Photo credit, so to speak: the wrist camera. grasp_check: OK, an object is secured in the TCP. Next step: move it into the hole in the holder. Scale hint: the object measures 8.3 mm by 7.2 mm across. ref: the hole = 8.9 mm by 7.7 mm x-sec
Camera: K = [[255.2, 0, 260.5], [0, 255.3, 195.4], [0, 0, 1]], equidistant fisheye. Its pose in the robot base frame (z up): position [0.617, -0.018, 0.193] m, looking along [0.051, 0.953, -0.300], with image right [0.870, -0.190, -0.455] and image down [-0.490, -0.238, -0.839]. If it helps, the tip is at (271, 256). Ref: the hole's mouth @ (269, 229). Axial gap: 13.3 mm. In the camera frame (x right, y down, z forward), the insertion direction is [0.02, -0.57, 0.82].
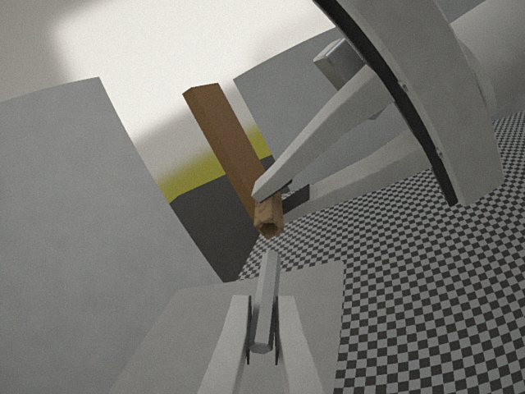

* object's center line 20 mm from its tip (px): (267, 290)
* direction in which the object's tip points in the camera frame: [0.11, -0.45, 0.88]
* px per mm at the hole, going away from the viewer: 1.6
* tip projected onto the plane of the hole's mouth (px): (271, 235)
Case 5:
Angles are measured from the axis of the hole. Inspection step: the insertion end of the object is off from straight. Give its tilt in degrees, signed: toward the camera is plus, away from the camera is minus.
-8°
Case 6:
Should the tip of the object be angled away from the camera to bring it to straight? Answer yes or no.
no
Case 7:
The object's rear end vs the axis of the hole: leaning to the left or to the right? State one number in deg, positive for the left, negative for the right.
5
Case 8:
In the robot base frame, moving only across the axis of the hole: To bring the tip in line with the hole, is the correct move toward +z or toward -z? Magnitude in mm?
4.2 mm +z
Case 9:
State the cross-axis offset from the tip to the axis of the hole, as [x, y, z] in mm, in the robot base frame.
[0.5, -1.2, 4.2]
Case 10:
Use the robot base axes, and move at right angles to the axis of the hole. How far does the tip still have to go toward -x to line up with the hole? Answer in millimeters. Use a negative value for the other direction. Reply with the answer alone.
-0.5
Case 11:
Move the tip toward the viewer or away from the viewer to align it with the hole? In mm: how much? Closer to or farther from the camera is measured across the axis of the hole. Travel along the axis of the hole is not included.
4.3 mm toward
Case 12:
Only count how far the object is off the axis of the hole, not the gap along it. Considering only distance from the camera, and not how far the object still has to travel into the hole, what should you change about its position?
Move it closer to the camera
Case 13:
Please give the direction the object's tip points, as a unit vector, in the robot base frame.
[0.37, 0.93, 0.06]
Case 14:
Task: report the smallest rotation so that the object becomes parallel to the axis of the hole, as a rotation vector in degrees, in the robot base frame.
[8, -3, 1]
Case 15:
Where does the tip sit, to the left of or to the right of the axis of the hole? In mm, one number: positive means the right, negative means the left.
1.1
